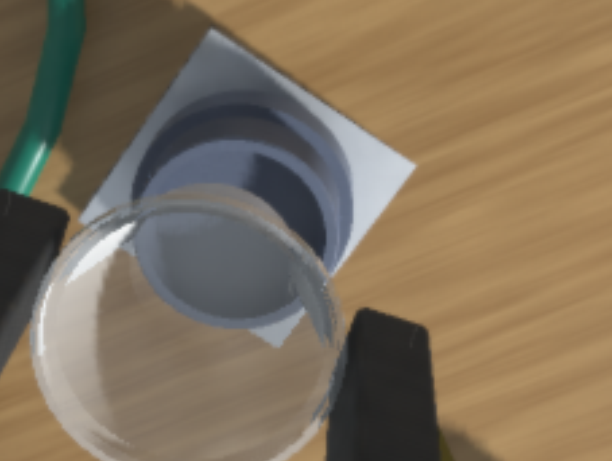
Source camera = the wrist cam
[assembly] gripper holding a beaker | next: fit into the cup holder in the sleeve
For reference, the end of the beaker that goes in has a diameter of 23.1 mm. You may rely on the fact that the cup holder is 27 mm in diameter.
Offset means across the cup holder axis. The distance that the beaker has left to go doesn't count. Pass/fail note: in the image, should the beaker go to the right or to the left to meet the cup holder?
To the right

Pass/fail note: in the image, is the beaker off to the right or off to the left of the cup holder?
Off to the left

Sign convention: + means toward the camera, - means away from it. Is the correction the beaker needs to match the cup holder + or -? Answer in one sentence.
The correction is -.

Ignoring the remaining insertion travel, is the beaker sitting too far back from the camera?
No.

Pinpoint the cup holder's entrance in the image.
(235, 236)

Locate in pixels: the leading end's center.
(210, 265)

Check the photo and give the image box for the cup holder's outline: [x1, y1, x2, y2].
[145, 150, 325, 318]

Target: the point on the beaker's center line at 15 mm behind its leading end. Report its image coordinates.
(196, 318)

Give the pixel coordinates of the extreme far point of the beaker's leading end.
(190, 342)

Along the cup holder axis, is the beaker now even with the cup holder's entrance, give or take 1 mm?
No

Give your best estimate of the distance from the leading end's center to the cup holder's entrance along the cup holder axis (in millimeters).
22.0

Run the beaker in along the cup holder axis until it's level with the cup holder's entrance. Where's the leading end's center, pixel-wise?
(228, 202)

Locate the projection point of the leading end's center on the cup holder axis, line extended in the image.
(219, 302)
